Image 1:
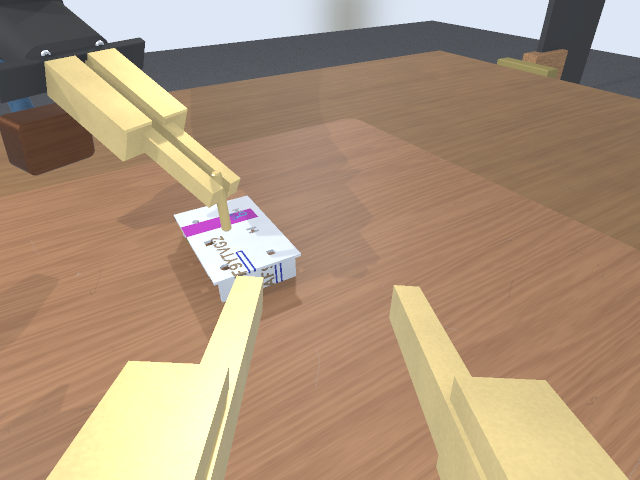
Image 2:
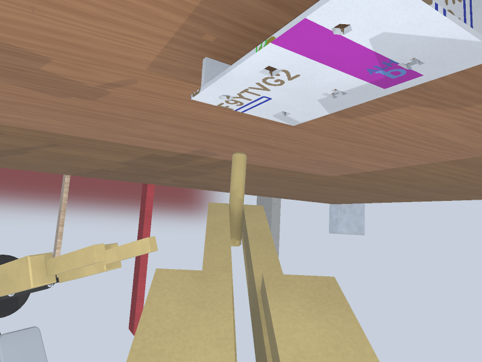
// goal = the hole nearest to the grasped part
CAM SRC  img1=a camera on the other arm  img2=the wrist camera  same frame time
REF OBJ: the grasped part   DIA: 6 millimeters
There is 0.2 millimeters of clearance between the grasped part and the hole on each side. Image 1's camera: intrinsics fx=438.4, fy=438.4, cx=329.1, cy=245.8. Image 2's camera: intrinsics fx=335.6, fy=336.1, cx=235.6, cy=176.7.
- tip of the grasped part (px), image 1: (226, 229)
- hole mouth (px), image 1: (225, 267)
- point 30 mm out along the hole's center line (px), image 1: (217, 226)
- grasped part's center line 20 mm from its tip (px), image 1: (221, 200)
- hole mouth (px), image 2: (225, 97)
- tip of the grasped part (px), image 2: (239, 153)
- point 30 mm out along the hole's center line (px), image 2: (221, 167)
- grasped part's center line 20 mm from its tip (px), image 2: (236, 201)
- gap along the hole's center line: 23.8 mm
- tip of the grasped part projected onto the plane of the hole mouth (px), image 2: (242, 98)
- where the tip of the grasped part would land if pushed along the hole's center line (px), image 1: (232, 260)
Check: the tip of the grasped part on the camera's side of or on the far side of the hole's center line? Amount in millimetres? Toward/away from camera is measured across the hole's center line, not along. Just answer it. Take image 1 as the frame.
5.4 mm to the far side
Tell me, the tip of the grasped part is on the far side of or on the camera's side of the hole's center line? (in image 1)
far side
